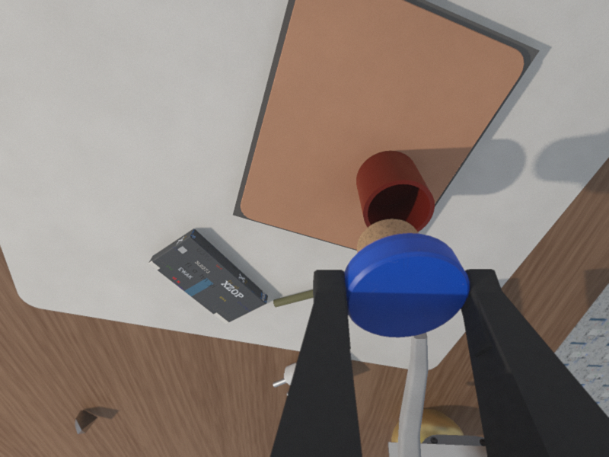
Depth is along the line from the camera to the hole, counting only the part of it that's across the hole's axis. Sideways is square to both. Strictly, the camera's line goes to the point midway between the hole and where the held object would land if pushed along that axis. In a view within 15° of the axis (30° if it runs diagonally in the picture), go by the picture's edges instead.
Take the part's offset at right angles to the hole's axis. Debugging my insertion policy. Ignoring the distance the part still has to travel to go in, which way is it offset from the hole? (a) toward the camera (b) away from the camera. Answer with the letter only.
a
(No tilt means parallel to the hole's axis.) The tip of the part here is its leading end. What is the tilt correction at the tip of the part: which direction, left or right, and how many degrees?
Right, 2°
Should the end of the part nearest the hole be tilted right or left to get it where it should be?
right
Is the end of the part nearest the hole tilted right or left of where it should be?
left
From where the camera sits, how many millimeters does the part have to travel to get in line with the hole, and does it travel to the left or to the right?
8.2 mm, to the right
